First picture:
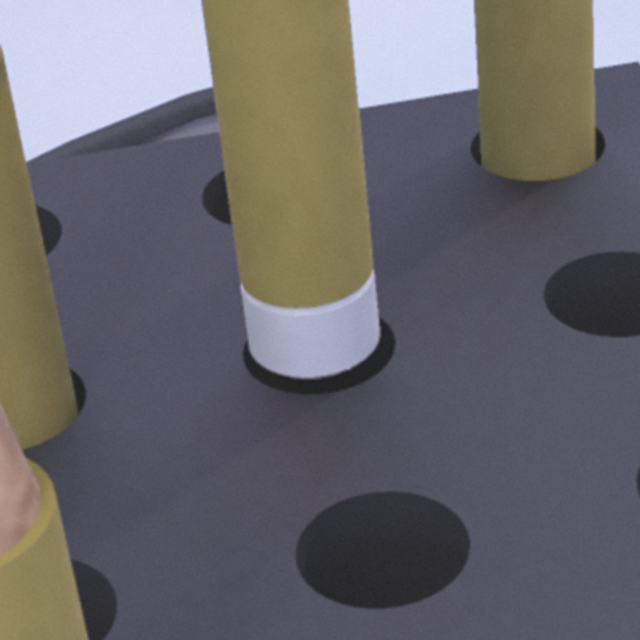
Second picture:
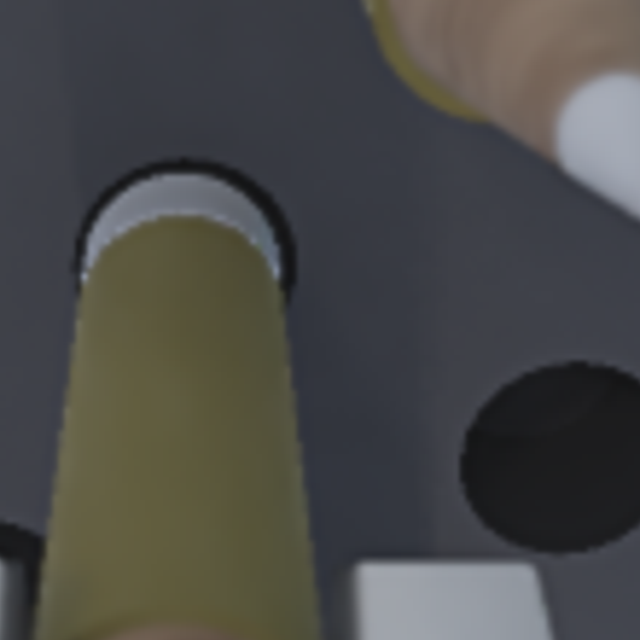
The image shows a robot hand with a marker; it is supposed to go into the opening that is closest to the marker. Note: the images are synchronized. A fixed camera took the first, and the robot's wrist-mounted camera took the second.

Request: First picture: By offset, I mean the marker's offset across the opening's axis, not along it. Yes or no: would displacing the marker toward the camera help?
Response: No

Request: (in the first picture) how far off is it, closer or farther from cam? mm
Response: closer, 0.7 mm
